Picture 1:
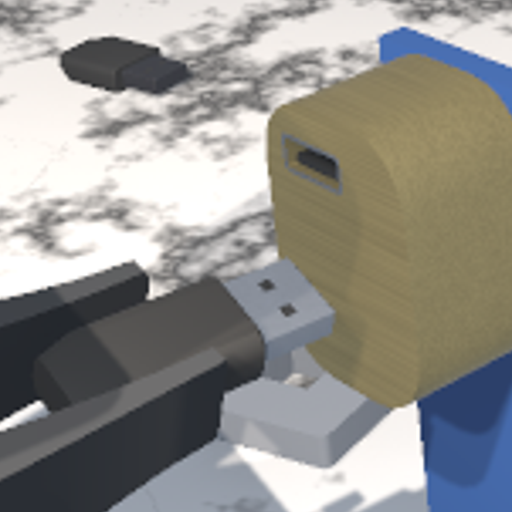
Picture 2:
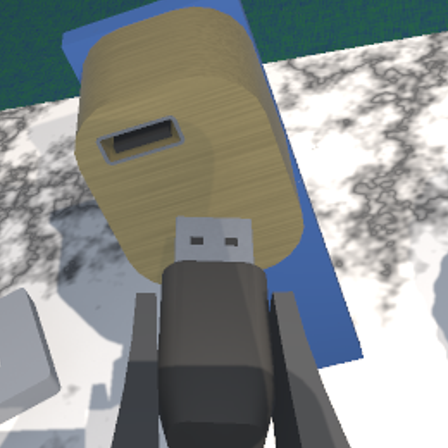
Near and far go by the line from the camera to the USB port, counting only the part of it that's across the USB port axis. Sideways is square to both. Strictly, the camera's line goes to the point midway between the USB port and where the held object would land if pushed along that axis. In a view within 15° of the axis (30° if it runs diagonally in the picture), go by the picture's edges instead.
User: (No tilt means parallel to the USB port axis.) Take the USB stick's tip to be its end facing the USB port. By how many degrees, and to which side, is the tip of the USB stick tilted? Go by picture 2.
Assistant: 3° to the right
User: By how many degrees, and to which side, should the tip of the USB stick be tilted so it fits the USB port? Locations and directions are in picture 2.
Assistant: 3° to the left
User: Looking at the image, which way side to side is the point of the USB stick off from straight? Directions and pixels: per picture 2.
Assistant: Right
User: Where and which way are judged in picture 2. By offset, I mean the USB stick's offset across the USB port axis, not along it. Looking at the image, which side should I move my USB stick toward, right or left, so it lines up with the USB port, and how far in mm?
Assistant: Left, 11.0 mm
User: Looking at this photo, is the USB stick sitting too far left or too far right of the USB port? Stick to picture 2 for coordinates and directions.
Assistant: It's sitting too far right.
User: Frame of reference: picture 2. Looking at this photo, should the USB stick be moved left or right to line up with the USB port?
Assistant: It should be moved left.
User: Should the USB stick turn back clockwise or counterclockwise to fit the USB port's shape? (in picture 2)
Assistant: counterclockwise
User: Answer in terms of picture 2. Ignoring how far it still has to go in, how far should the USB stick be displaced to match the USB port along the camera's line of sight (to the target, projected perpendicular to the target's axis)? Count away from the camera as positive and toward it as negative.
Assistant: -12.5 mm
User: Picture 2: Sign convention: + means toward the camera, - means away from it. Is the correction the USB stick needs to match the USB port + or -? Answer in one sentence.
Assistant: The correction is +.
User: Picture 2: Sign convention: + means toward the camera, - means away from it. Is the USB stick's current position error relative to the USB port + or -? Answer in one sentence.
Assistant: The error is -.
